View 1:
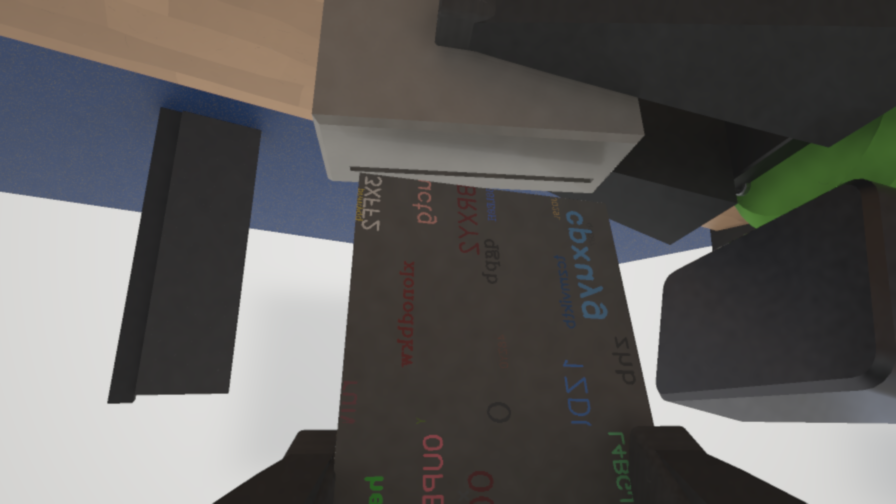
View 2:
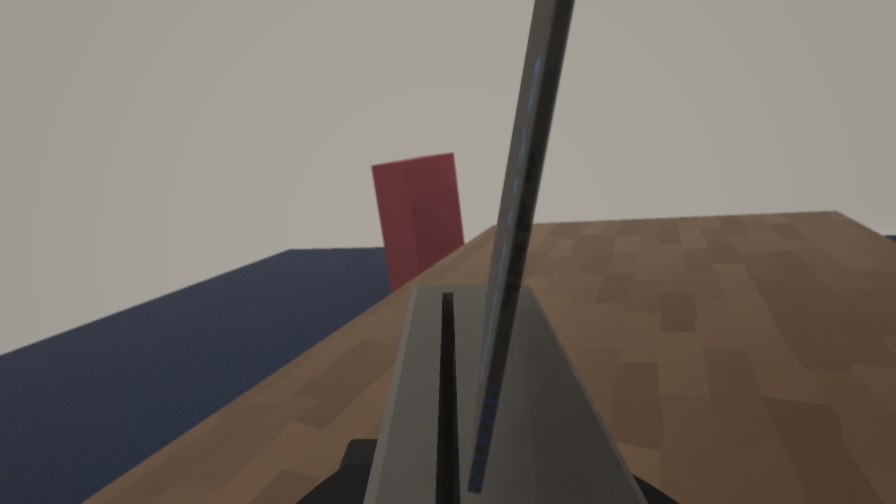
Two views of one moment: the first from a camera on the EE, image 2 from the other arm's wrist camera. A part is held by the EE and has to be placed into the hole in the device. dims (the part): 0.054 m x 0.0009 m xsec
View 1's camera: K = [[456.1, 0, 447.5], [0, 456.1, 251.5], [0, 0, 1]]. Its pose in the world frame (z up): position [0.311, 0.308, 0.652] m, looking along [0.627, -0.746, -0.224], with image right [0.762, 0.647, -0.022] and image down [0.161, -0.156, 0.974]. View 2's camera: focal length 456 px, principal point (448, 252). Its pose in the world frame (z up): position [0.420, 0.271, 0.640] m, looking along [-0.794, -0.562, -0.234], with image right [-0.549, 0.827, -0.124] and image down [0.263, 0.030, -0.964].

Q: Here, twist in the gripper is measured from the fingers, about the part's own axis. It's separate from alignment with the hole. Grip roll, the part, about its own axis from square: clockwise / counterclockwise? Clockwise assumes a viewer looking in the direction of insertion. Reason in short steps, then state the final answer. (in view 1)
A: Across its tip, its midline runs from (366, 174) to (598, 203)
Square in the fingers, that would run from (368, 193) to (611, 185)
So it's rolled about 15° clockwise
Answer: Clockwise
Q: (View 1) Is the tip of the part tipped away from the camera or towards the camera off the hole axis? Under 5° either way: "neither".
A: Away
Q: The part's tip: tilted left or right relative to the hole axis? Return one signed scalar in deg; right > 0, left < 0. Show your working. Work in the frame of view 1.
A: Tip at (489, 189)
50 mm back along its center line: (509, 445)
If it were straight, that would be at (501, 446)
The difference has a component of 7.0 px right
At about 6.04 px/mm, that's 7.0 / 6.04 = 1.2 mm
Its back end leans asin(1.2 / 50) = 1° that way, so its tip points left
Answer: -1
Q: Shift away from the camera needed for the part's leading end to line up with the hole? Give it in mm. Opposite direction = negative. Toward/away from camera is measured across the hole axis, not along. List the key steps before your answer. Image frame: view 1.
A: View 1: tip at (489, 189), hole at (475, 174)
View 2: tip at (486, 329), hole at (447, 365)
Let g be the gap along the axis, d the offset away from view 1's camera, and s the offset to the right in view 1
s ≈ 3.0 mm
In view 1 it looks 3.1 mm out along the axis: 0.87 g + 0.49 d - 0.01 s = 3.1
In view 2 it looks 4.7 mm across the axis (right is positive): -0.98 d + 0.21 s = 4.7
Solving: g = 5.9 mm, d = -4.2 mm
Answer: 4.2
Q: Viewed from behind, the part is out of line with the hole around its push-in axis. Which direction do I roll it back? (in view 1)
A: Counterclockwise
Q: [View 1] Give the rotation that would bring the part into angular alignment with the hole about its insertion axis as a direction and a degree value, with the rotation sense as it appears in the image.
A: anticlockwise 7 deg
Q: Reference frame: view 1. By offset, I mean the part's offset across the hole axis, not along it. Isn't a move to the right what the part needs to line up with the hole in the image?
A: No
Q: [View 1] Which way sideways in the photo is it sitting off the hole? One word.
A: right
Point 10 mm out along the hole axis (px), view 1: (476, 215)
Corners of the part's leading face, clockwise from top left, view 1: (366, 172), (599, 201), (597, 204), (366, 175)
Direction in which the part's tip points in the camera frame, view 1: [-0.02, -0.88, 0.47]
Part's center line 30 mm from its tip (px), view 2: (532, 67)
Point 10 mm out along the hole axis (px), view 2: (447, 292)
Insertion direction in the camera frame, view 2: [0.00, 0.97, 0.25]
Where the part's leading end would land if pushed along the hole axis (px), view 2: (485, 373)
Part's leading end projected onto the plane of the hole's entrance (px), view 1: (488, 164)
